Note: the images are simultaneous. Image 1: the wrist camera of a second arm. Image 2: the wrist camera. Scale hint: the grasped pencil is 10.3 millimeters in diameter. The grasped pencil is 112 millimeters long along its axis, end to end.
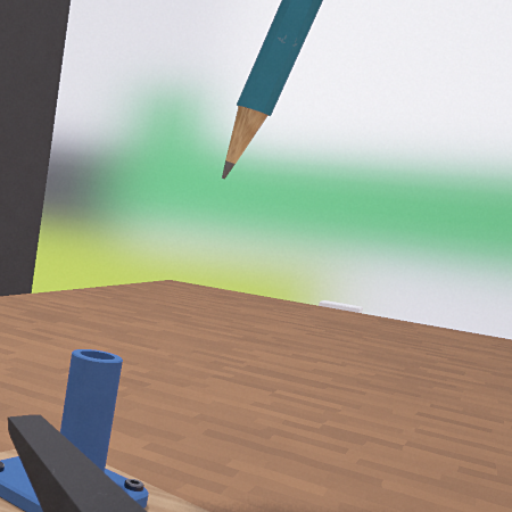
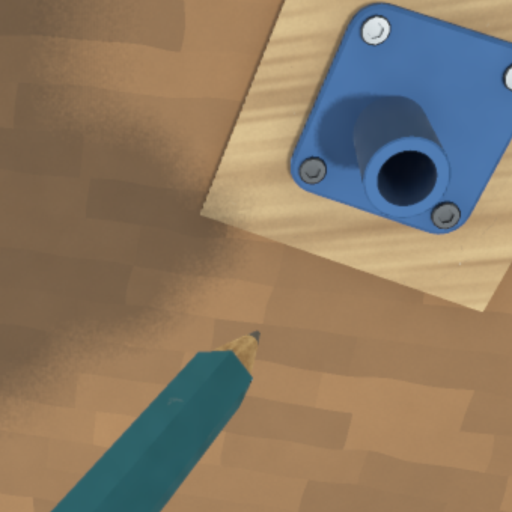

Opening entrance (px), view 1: (97, 355)
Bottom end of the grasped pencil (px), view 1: (223, 178)
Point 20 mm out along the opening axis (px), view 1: (106, 293)
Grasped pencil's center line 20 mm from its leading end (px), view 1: (252, 112)
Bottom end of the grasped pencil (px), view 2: (257, 333)
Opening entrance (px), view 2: (406, 178)
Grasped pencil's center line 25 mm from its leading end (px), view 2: (209, 390)
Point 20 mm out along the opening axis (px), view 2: (416, 206)
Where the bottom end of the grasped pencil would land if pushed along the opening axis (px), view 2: (264, 228)
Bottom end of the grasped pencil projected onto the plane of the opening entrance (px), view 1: (188, 368)
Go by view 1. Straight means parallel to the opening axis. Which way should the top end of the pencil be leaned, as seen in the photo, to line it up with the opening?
Left
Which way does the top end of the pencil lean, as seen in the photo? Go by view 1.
Right
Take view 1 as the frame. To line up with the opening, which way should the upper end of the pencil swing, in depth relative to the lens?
Away from the lens
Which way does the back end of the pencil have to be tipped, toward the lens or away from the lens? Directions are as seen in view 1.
Away from the lens
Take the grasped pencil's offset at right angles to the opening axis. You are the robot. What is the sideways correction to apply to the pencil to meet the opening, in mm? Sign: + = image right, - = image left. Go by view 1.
-28.2 mm
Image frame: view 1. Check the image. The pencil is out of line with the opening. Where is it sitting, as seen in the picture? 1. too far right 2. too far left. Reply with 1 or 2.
1
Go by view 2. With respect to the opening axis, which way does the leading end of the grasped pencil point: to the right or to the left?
Right
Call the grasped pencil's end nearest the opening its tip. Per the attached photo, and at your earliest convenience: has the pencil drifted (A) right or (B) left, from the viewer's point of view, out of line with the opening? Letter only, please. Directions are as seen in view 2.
B
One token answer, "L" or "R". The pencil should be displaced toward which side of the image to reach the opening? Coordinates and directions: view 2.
R
